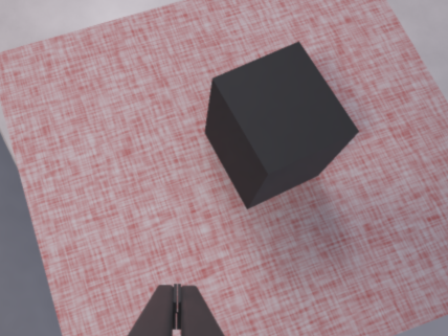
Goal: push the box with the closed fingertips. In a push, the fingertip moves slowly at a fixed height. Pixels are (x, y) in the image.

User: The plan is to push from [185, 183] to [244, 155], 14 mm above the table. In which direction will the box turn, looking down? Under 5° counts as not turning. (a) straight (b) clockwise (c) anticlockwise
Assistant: a
